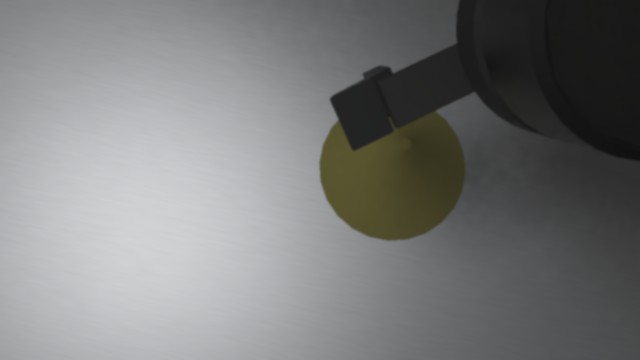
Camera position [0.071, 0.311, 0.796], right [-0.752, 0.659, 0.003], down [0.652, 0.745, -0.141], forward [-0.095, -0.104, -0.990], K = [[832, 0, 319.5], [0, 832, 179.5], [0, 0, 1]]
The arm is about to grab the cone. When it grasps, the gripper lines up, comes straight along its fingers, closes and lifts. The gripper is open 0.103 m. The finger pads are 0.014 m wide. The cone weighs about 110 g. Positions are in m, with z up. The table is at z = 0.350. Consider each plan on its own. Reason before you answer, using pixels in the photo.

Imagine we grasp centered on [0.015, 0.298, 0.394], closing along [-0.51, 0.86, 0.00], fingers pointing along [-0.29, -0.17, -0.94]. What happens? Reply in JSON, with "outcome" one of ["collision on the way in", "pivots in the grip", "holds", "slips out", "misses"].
Open fingertips: [287, 169] and [488, 235]
Their height above the table: 0.044 m
Way in: clear.
Between the pads: nothing. They close 0.004 m short of it.
Answer: {"outcome": "misses"}

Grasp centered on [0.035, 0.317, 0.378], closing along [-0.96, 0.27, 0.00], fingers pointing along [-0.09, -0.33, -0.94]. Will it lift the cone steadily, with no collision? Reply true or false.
Open fingertips: [287, 305] and [471, 215]
Their height above the table: 0.028 m
Way in: clear.
Between the pads: nothing. They close 0.014 m short of it.
Answer: false
